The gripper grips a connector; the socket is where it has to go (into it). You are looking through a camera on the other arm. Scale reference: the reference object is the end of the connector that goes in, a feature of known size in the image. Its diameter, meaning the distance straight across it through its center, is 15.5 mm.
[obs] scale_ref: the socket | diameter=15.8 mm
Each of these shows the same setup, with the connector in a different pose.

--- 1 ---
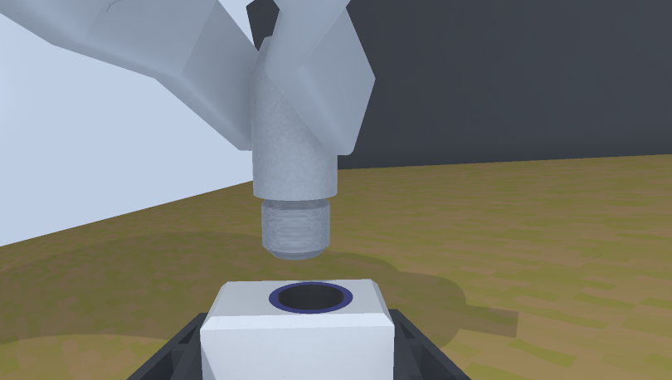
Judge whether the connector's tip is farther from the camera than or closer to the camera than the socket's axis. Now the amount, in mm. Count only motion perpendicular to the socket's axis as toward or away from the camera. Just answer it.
1.3 mm farther

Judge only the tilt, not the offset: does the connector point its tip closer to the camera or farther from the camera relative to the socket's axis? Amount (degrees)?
0°

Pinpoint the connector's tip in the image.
[296, 253]

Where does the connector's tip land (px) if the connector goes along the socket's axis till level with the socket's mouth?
[297, 294]

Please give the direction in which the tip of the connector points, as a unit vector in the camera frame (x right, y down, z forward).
[0.00, 0.98, 0.19]

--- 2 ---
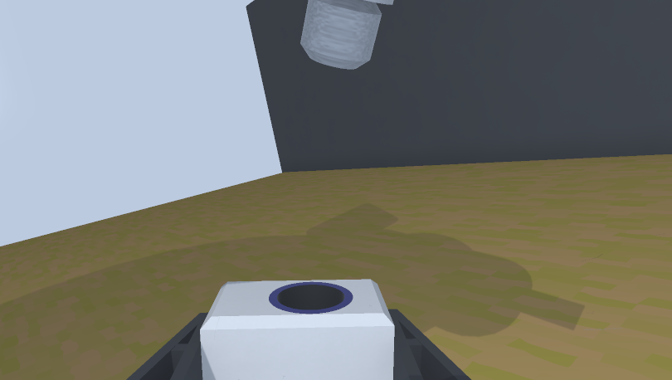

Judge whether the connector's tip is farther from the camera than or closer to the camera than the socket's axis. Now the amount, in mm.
3.2 mm farther

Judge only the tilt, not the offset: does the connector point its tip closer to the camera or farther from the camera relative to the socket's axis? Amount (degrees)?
17° farther

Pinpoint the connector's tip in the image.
[333, 61]

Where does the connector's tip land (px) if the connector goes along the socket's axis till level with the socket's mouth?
[333, 291]

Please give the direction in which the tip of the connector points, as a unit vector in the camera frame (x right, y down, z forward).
[-0.22, 0.86, 0.46]

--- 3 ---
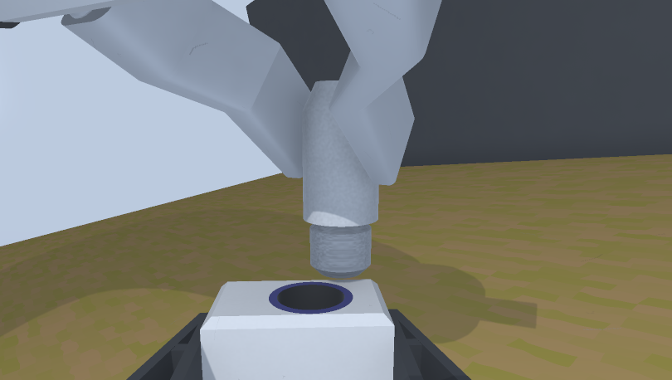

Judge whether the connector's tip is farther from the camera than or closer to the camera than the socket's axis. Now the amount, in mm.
11.9 mm farther

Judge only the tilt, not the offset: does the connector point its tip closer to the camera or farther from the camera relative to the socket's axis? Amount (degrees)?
0°

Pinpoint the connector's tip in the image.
[340, 271]

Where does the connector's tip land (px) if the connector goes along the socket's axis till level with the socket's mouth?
[340, 279]

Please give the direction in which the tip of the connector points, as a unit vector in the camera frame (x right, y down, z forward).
[0.00, 0.98, 0.19]
